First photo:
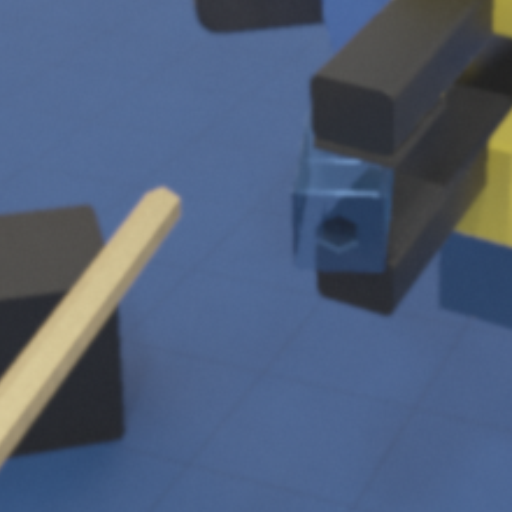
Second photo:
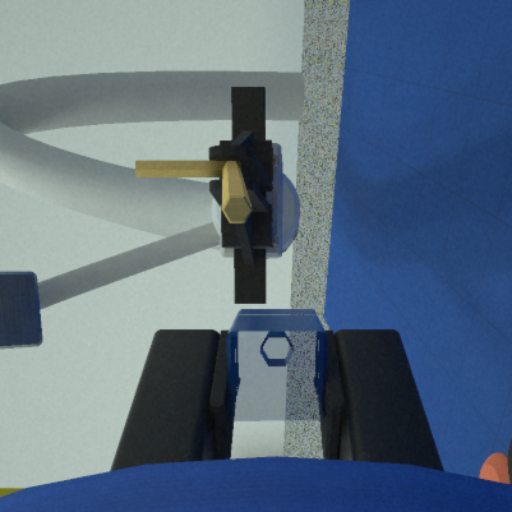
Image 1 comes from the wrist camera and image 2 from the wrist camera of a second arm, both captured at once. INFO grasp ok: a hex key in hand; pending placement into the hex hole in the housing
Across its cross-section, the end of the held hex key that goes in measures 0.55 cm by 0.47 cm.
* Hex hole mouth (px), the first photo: [338, 233]
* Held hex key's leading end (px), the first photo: [164, 203]
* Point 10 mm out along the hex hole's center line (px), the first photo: [332, 277]
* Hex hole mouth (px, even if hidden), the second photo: [276, 344]
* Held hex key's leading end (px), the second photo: [237, 209]
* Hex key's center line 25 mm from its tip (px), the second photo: [234, 192]
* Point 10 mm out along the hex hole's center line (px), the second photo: [276, 334]
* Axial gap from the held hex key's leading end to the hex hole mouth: 0.004 m
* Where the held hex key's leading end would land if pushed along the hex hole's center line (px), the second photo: [235, 208]
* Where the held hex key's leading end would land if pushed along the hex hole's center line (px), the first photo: [170, 187]

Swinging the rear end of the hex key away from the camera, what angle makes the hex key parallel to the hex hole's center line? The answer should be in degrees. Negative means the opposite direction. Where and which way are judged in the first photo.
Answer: 2

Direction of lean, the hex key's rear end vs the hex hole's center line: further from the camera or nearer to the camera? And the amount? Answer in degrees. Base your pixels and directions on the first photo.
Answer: 2 deg nearer

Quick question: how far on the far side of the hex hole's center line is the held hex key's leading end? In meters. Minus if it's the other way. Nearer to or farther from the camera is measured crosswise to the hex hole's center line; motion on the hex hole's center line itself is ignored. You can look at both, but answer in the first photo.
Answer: -0.001

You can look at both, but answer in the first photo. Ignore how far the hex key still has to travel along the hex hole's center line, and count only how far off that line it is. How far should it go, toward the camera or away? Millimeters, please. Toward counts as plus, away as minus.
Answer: -1 mm

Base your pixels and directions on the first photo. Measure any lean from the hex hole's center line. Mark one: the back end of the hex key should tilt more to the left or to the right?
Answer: right

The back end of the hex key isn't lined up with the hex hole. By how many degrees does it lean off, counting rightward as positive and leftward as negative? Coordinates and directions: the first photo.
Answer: -11°

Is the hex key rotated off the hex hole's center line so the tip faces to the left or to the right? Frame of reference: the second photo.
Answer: Right
